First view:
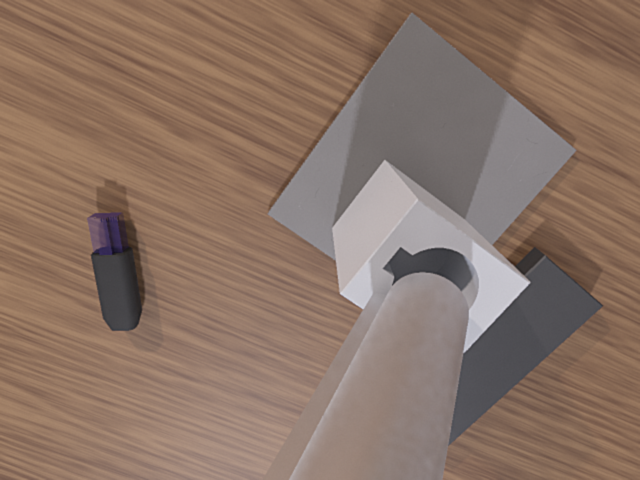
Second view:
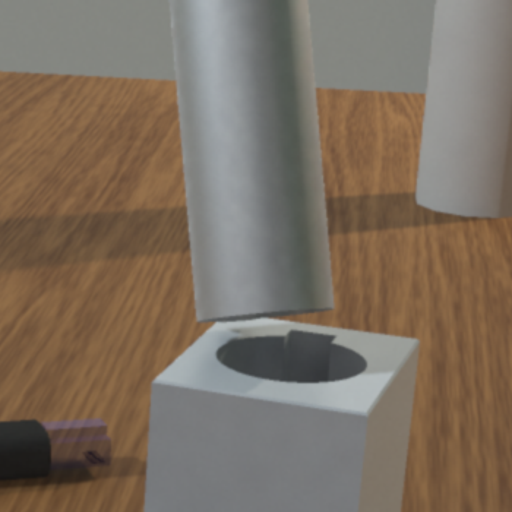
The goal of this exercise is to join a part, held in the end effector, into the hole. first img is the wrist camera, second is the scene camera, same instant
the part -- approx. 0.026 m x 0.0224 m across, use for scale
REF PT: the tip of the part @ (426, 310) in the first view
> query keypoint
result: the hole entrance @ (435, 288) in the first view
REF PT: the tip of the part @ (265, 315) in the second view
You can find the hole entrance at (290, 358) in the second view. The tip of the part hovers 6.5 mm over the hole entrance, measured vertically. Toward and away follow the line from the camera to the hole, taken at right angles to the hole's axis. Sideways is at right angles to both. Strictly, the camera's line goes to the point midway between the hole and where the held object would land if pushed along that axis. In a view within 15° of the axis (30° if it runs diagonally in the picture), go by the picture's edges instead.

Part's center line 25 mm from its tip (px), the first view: (408, 361)
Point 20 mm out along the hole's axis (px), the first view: (455, 323)
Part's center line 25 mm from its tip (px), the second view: (252, 164)
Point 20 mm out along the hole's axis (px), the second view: (301, 240)
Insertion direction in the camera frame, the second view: [-0.01, 0.94, 0.35]
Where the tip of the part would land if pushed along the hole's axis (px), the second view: (262, 352)
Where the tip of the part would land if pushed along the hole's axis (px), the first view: (421, 300)
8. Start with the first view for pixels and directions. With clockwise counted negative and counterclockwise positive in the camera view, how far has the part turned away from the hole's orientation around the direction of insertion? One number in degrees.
+36.0°
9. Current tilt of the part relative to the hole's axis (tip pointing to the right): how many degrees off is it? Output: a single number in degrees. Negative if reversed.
19.3
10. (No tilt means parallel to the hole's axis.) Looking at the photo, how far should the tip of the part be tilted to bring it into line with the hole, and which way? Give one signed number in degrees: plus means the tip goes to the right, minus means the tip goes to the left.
-19.3°
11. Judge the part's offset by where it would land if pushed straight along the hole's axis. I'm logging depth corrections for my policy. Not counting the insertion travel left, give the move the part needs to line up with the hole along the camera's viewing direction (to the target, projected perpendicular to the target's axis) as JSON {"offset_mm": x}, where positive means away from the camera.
{"offset_mm": -1}
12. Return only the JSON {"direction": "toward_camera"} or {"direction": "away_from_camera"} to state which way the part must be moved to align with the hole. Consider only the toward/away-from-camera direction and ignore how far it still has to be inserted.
{"direction": "toward_camera"}
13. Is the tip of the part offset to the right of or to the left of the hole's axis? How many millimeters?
Left, 5 mm
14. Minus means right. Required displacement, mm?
-5 mm
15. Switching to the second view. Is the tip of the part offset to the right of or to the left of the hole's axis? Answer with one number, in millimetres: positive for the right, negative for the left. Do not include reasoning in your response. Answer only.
-5
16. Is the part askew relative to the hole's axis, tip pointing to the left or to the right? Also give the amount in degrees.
Right, 9.6°
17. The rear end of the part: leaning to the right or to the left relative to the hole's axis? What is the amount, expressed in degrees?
Left, 9.6°
